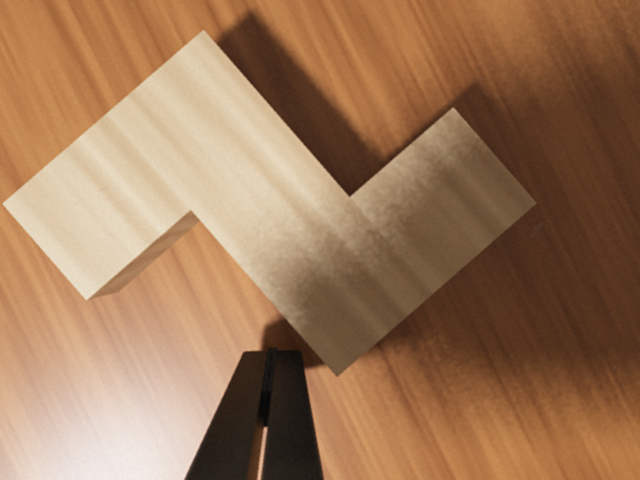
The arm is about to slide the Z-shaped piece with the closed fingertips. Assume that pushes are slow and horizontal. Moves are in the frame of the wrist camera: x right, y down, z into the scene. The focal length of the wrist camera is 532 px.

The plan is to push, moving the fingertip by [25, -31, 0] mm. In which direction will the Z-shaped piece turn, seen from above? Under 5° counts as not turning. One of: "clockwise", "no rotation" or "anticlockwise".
anticlockwise

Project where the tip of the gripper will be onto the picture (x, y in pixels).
[386, 224]

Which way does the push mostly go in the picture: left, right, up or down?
up

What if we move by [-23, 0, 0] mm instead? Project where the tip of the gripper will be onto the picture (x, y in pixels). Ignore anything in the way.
[169, 364]

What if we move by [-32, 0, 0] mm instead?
[132, 364]

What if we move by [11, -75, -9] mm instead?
[324, 11]
